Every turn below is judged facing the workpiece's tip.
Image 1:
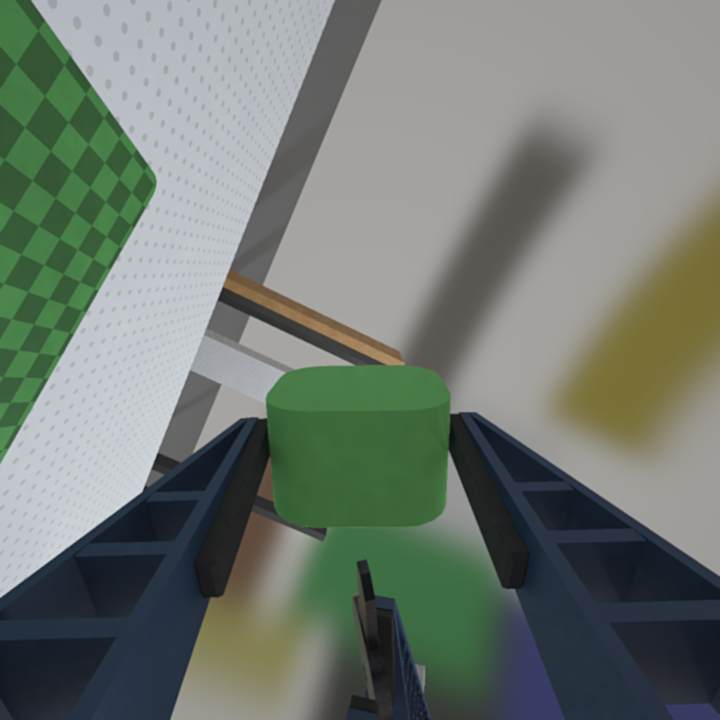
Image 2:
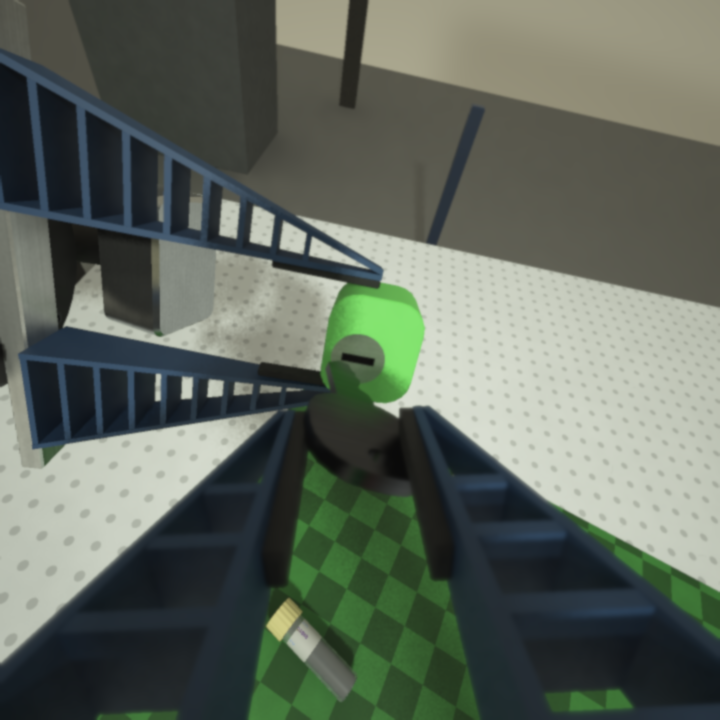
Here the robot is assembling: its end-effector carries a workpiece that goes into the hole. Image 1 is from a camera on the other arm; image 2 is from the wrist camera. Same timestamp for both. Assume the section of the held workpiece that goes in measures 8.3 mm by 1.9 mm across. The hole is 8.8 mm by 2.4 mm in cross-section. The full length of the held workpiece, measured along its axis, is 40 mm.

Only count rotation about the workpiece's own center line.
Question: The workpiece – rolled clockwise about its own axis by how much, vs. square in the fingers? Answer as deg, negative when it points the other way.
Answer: -26.5
